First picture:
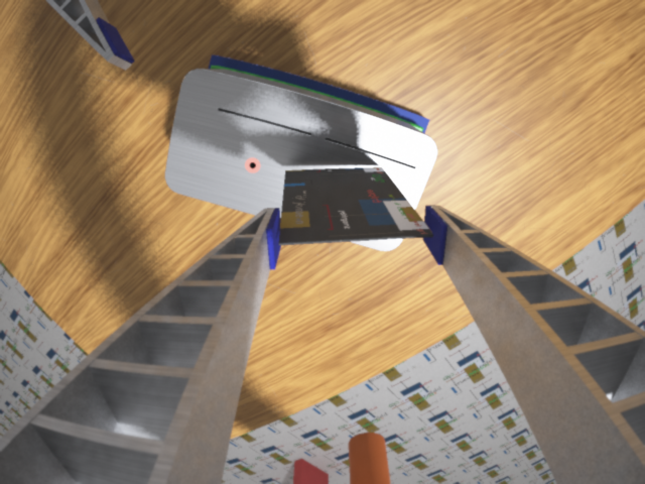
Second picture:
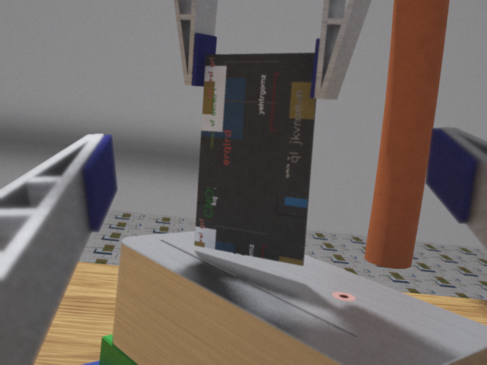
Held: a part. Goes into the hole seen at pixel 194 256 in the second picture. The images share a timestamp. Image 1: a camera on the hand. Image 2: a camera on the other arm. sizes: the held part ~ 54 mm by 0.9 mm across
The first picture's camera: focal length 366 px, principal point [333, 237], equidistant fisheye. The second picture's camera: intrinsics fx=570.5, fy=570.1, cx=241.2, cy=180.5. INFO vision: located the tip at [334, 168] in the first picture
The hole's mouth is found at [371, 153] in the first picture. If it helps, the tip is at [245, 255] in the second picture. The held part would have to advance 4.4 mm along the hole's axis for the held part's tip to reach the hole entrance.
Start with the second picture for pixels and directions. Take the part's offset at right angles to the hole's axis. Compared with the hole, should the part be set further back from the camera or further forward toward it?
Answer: Further back
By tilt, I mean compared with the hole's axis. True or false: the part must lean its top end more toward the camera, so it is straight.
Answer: True
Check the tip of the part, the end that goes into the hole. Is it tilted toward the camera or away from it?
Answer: Toward the camera
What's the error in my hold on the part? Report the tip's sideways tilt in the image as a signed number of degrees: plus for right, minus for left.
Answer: 3°
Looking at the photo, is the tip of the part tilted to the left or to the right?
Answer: To the right.
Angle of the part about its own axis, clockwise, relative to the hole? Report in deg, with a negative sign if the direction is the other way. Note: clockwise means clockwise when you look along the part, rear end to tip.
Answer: -18
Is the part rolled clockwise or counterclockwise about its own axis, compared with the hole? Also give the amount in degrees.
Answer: counterclockwise, 18 deg
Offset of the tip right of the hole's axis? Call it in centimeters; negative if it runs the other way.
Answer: 2.21
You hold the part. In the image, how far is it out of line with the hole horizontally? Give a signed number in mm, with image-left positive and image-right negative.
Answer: -22.1 mm
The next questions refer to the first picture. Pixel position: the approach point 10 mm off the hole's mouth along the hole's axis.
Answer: [373, 157]
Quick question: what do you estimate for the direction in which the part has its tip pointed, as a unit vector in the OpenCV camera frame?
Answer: [-0.10, -0.45, 0.89]
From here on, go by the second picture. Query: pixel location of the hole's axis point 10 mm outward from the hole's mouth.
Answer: [197, 234]
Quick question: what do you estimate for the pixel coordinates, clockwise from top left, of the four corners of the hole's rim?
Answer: [160, 240], [163, 240], [233, 274], [231, 275]
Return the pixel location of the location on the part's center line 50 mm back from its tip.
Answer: [253, 139]
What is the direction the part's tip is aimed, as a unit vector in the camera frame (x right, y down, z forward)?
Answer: [-0.07, 0.99, 0.08]
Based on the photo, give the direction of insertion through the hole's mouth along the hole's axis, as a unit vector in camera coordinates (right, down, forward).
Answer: [-0.12, 0.98, 0.15]
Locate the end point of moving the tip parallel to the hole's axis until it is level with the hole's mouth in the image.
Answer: [244, 265]
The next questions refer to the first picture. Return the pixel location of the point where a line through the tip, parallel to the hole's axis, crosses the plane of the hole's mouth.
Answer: [334, 167]
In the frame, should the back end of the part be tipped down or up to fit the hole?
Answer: up
